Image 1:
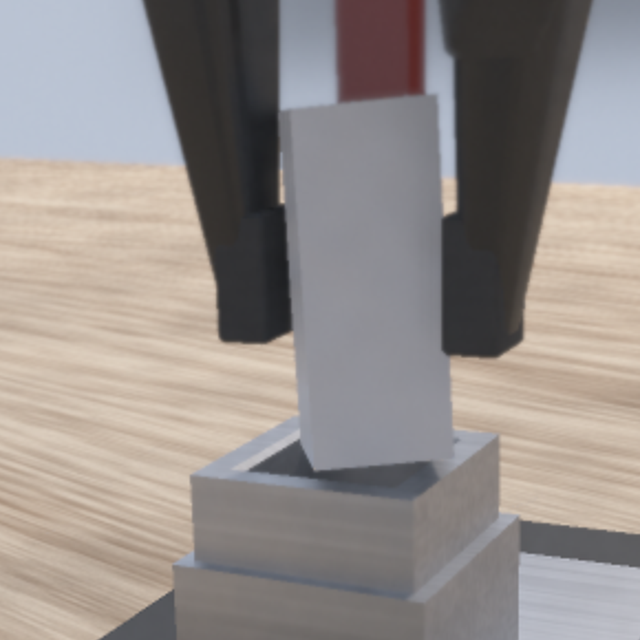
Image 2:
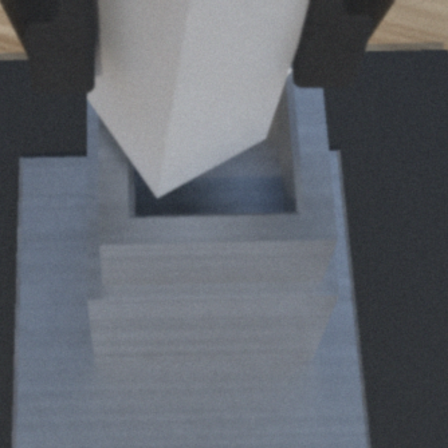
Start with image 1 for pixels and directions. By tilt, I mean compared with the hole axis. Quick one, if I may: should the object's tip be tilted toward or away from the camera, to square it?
Away
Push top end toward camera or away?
toward
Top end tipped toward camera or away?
away
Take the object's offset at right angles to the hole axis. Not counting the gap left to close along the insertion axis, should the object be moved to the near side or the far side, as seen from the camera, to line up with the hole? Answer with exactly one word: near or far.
far
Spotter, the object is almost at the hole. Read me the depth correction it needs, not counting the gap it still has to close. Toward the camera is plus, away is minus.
-4.0 mm
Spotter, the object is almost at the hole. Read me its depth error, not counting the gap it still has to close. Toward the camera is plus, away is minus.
+4.0 mm
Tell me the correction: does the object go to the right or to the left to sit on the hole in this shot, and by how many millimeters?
To the left, 3.1 millimeters
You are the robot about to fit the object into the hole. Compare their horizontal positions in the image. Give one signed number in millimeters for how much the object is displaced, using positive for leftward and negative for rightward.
-3.1 mm
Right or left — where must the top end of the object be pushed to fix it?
It must be pushed to the right.
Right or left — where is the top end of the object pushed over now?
It is pushed over to the left.
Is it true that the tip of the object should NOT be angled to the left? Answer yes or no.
no
